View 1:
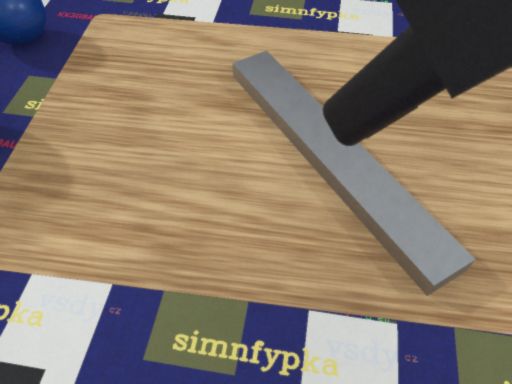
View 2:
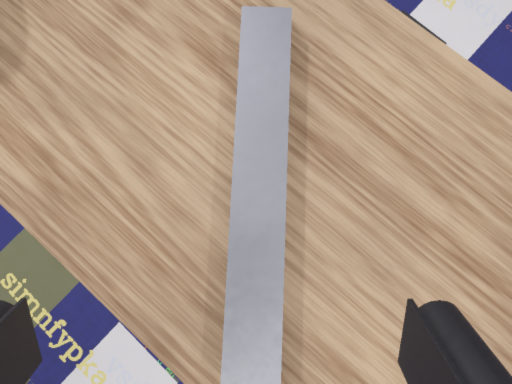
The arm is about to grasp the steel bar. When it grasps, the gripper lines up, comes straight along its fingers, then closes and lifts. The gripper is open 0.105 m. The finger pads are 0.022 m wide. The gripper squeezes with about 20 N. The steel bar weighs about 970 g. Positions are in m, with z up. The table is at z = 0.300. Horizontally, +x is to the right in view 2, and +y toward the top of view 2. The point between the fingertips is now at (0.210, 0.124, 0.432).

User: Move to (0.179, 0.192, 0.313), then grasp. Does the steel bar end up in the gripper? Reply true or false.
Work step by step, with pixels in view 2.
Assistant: Open fingertips: (110, 183) and (274, 182)
Their height above the table: 0.013 m
Way in: a finger hits the steel bar at (276, 202).
Answer: false

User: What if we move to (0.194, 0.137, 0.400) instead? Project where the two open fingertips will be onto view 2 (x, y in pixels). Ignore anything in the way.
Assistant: (46, 279) and (323, 279)
